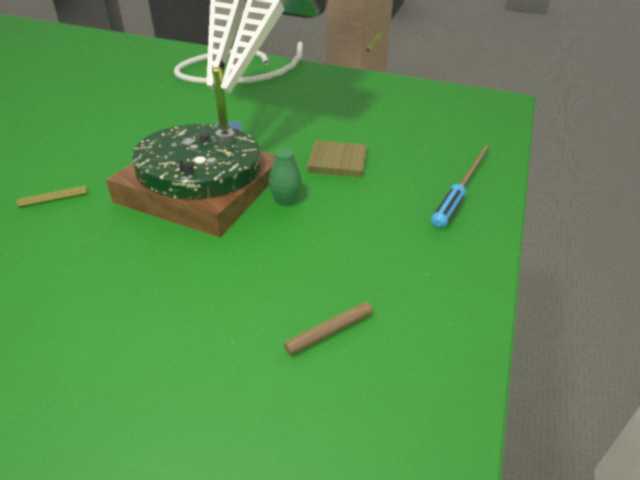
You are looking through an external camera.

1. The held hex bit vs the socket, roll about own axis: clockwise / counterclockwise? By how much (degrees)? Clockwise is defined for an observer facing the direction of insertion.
Can't tell exactly from this view: probably between 29° clockwise and 23° counterclockwise. I'd look again from closer, or from another side.
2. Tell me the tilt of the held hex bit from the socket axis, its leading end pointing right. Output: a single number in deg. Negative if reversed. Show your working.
Leading end at (224, 129)
50 mm back along its center line: (216, 68)
If it were straight, that would be at (220, 65)
The difference has a component of 4.6 px left
At about 1.4 px/mm, that's 4.6 / 1.4 = 3.3 mm
Its back end leans asin(3.3 / 50) = 4° that way, so its leading end points right
Answer: 4
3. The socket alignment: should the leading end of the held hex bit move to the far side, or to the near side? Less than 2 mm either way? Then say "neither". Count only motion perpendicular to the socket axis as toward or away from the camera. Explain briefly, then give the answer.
Leading end at (224, 129), socket at (224, 132)
Gap along the axis ≈ 2.6 mm
Pushed straight in, it lands at (224, 132)
Its miss has a component of 0.1 px to the far side
Scale that way ≈ 0.55 px/mm
Offset = 0.1 / 0.55 = 0.2 mm
Answer: neither
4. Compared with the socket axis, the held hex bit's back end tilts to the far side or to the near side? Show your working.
If it were straight, the held hex bit would be seen about 65° from end-on
It's seen about 59° from end-on
Its back end leans 65 - 59 = 6° to the near side, so its leading end points to the far side
Answer: near side
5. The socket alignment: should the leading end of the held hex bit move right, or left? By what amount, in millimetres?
right, 0.2 mm
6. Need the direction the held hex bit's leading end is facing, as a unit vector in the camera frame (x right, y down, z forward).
[0.00, 0.73, 0.68]
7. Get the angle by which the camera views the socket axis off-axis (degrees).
65°
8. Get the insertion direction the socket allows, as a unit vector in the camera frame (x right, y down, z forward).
[-0.05, 0.81, 0.59]
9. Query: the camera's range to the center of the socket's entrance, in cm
43.9 cm
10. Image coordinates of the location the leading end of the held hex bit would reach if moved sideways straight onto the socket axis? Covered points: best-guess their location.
(224, 129)
